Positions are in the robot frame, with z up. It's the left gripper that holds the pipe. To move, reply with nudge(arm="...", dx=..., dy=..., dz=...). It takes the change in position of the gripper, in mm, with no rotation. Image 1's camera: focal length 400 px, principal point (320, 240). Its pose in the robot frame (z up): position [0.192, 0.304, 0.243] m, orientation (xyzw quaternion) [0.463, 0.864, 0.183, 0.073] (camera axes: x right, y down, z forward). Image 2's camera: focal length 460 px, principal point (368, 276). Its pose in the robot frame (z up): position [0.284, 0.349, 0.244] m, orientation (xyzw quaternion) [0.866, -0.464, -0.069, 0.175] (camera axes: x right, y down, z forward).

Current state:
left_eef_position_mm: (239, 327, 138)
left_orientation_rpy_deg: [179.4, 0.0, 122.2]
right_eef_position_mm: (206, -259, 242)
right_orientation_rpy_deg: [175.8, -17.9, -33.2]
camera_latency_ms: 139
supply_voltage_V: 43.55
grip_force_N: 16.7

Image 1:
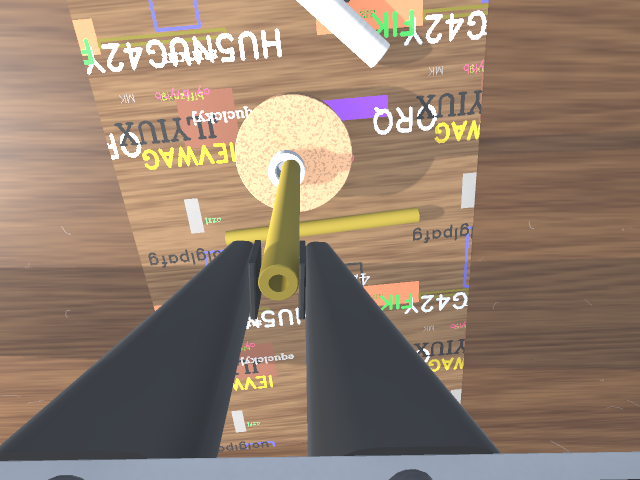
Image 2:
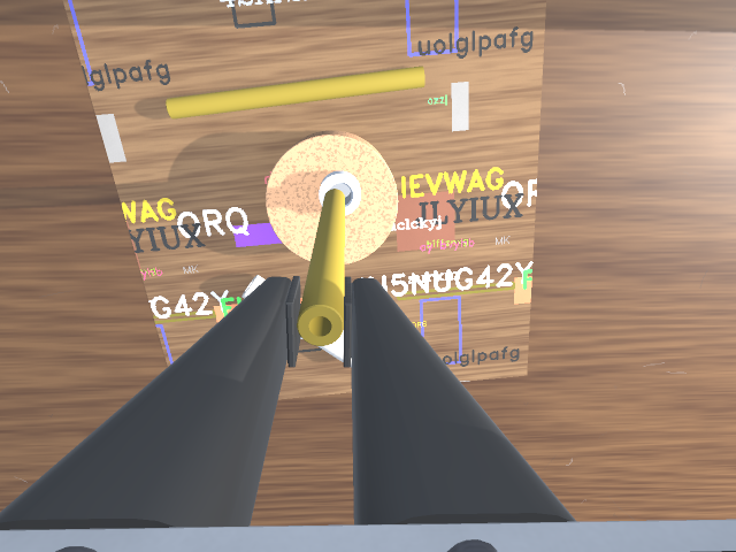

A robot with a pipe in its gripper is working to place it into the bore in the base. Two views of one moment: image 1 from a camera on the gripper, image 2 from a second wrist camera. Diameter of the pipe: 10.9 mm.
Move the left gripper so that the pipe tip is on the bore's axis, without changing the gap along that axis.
nudge(arm="left", dx=3, dy=-1, dz=0)
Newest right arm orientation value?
[175.8, -17.9, -33.2]
